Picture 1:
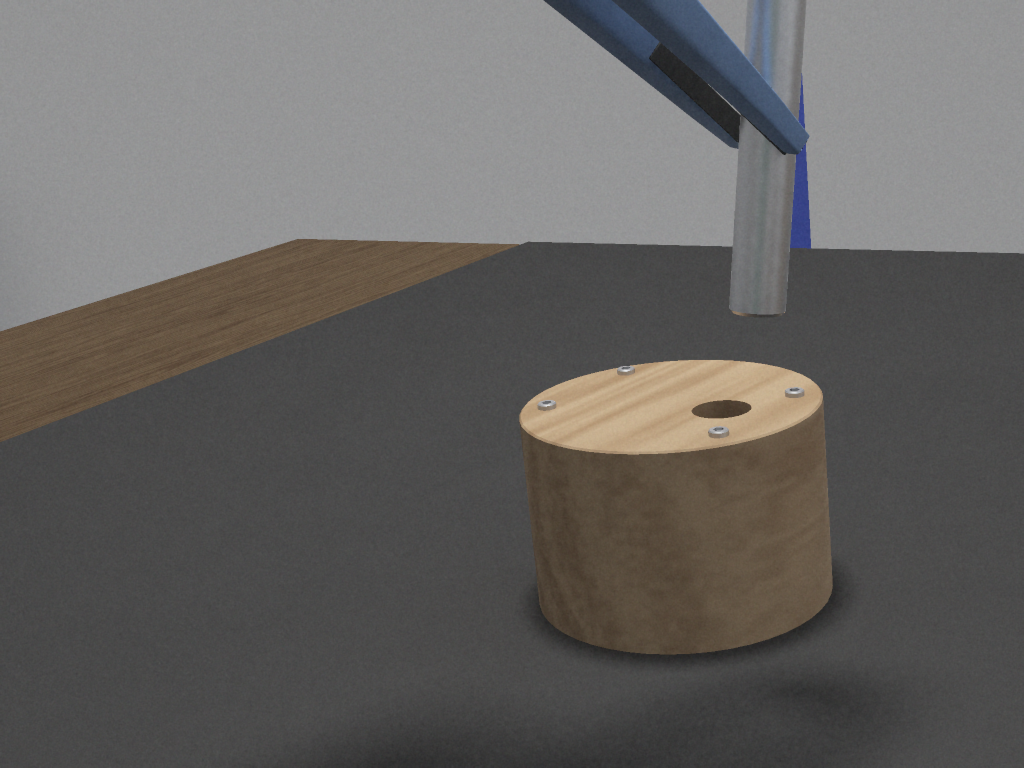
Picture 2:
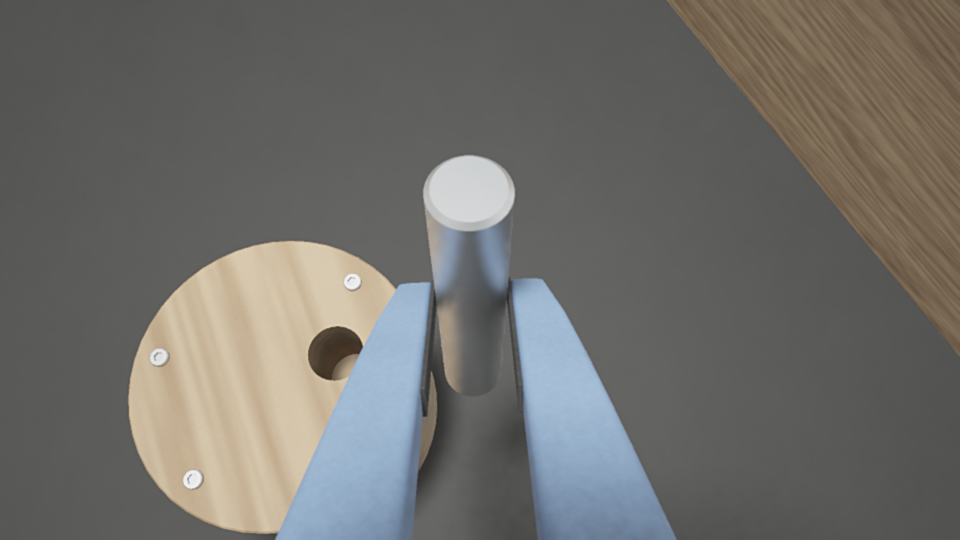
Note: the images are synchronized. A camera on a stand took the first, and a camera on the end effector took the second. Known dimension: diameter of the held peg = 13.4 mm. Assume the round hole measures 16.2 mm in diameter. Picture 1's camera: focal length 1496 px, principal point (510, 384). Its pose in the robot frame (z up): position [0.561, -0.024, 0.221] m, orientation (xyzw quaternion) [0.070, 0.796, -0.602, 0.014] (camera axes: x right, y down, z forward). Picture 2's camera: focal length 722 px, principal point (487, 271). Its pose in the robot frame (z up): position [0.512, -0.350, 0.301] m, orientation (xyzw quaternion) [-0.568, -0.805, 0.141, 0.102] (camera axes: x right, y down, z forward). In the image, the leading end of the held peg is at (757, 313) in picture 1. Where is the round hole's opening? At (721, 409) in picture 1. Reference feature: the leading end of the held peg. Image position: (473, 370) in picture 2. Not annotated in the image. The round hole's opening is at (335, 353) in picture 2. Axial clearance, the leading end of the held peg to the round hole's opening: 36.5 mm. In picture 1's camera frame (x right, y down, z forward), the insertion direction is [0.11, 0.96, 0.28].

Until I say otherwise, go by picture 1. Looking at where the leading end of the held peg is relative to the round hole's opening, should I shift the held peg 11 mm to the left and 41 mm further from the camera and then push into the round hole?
Not yet. Tilt the held peg's top 7° to the left and 4° nearer to the camera, pivoting on its bottom. Then make that move, and push it straight in.
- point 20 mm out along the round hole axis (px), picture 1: (716, 338)
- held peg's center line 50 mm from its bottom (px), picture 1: (770, 99)
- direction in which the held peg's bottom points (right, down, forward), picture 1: [-0.03, 0.97, 0.22]
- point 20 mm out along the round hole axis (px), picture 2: (321, 335)
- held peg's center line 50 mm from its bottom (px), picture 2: (470, 270)
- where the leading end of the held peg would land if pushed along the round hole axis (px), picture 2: (475, 398)
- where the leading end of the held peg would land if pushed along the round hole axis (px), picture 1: (766, 457)
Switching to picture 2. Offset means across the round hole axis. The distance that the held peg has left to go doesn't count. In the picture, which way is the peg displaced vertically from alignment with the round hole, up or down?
Down
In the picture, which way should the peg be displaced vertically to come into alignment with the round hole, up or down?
Up
